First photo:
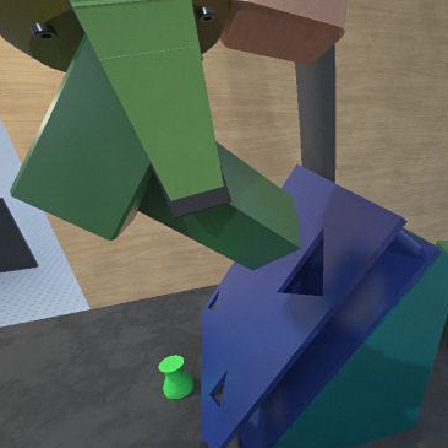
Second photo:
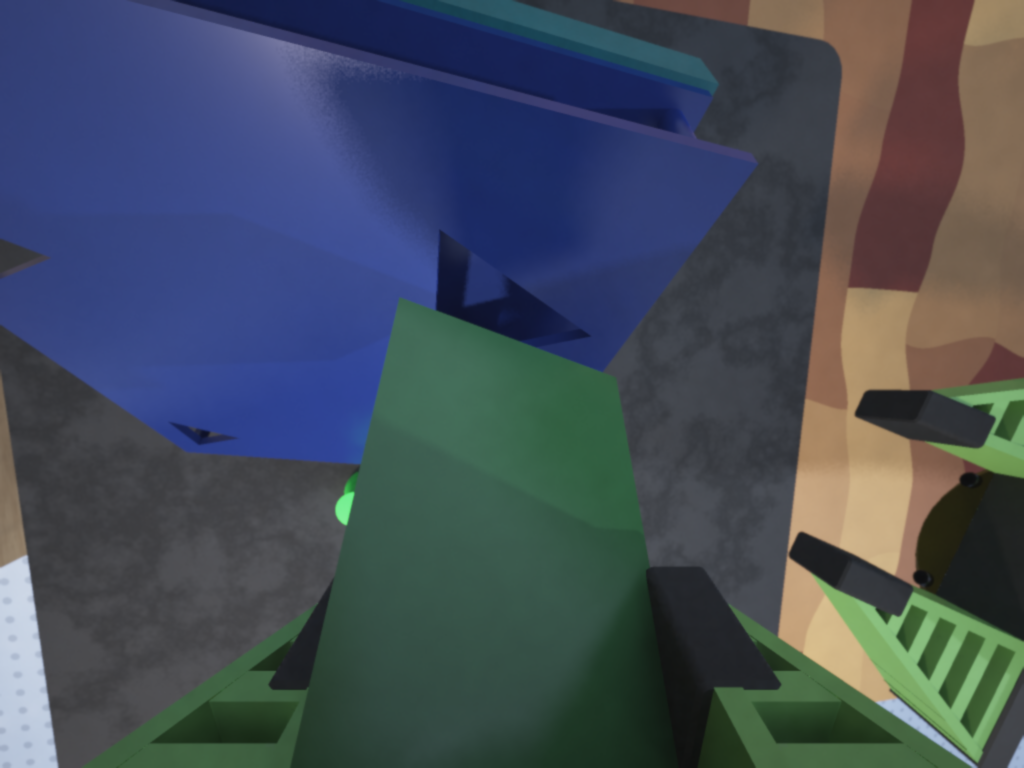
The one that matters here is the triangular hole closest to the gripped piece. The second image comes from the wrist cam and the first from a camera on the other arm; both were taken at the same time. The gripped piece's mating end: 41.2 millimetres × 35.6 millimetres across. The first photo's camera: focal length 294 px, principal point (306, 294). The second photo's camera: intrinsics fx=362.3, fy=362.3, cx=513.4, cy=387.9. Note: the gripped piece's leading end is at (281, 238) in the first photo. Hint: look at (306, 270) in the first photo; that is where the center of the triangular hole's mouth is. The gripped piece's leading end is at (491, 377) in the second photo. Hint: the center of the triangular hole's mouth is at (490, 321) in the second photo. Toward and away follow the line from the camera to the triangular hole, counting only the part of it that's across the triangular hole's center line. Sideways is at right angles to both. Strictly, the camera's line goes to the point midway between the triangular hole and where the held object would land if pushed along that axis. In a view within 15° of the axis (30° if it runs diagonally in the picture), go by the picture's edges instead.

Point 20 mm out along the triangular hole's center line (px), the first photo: (273, 251)
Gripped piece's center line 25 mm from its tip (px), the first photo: (233, 209)
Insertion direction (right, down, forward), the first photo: [0.76, 0.40, 0.51]
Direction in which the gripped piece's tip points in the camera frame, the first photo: [0.76, 0.40, 0.51]
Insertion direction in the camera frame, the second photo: [0.00, -0.85, 0.53]
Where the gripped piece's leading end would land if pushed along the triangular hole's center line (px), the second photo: (494, 300)
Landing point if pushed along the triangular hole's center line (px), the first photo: (314, 259)
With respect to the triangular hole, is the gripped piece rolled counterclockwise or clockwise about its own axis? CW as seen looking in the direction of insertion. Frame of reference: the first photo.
Counterclockwise
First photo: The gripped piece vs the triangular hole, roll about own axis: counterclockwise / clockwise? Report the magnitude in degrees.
12° counterclockwise
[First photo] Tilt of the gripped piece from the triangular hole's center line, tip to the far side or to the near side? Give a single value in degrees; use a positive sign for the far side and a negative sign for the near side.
0
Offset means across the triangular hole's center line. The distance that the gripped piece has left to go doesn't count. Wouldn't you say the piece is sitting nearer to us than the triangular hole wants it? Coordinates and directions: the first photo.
Yes
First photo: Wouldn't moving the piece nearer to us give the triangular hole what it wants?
No
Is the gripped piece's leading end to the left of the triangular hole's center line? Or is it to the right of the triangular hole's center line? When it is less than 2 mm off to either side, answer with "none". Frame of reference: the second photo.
none
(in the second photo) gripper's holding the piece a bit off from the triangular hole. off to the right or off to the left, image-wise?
to the right
